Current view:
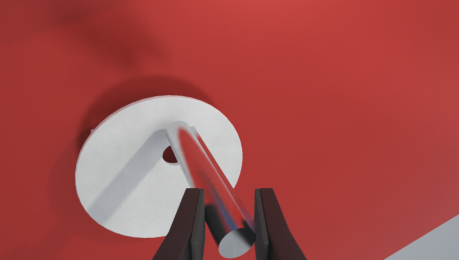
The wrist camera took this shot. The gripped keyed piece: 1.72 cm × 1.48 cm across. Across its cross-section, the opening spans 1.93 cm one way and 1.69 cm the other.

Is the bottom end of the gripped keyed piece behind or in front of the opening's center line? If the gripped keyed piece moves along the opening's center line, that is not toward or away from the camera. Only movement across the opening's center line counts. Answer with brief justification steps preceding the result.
Tip at (178, 131), opening at (175, 155)
Gap along the axis ≈ 9.6 mm
Pushed straight in, it lands at (174, 124)
Its miss has a component of 28.2 px toward the viewer
Scale that way ≈ 1.34 px/mm
Offset = 28.2 / 1.34 = 21.0 mm
=> in front
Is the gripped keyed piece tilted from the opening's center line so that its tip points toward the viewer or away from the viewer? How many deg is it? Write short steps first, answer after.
Tip at (178, 131)
50 mm back along its center line: (204, 180)
If it were straight, that would be at (202, 180)
The difference has a component of 0.4 px away from the viewer
At about 1.63 px/mm, that's 0.4 / 1.63 = 0.2 mm
Its rear end leans asin(0.2 / 50) = 0° that way
=> 0°
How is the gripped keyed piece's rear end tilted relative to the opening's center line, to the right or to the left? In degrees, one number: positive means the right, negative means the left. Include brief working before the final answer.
Tip at (178, 131)
50 mm back along its center line: (204, 180)
If it were straight, that would be at (202, 180)
The difference has a component of 1.3 px to the right
At about 2.15 px/mm, that's 1.3 / 2.15 = 0.6 mm
Its rear end leans asin(0.6 / 50) = 1° that way, so its tip points to the left
=> 1
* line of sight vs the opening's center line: 34°
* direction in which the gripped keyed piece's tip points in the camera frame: [-0.37, -0.45, 0.81]
